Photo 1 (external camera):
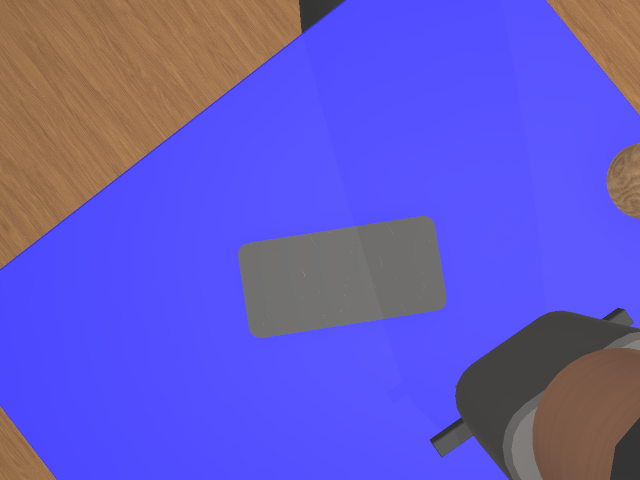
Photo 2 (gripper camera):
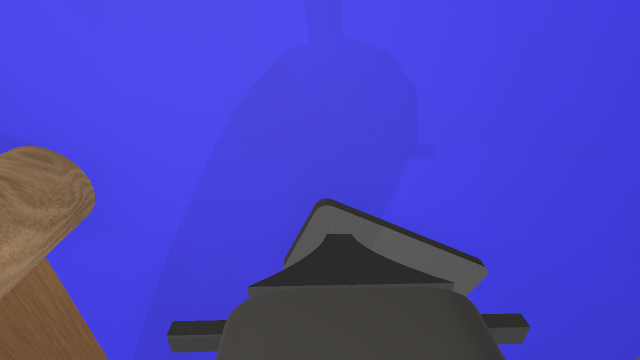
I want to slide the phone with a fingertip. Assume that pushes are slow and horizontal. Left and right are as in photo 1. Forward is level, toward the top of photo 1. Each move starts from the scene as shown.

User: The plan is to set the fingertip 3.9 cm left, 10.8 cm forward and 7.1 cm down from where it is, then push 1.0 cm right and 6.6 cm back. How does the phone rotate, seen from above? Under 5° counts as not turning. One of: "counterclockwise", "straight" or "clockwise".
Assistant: clockwise

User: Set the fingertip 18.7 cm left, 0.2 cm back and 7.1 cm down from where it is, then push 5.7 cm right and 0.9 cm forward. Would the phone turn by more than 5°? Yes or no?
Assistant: Yes

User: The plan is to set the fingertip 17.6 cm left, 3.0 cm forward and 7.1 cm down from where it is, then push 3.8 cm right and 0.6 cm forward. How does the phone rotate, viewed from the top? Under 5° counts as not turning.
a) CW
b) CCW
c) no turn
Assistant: c
